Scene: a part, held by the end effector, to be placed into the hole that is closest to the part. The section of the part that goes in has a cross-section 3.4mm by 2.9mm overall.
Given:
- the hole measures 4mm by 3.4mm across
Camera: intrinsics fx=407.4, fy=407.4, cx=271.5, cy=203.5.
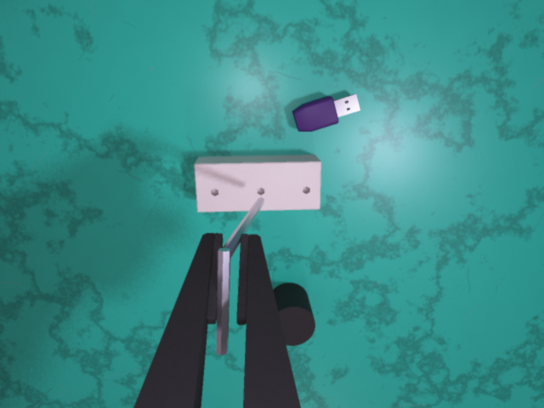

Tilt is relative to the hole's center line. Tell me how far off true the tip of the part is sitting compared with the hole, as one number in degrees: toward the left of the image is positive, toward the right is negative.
-8°
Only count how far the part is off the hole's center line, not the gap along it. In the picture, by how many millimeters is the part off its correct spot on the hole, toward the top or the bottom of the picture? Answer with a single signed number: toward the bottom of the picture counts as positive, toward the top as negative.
-1 mm
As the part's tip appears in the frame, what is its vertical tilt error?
Tip tilted down
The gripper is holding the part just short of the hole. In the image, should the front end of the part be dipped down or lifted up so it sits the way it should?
up
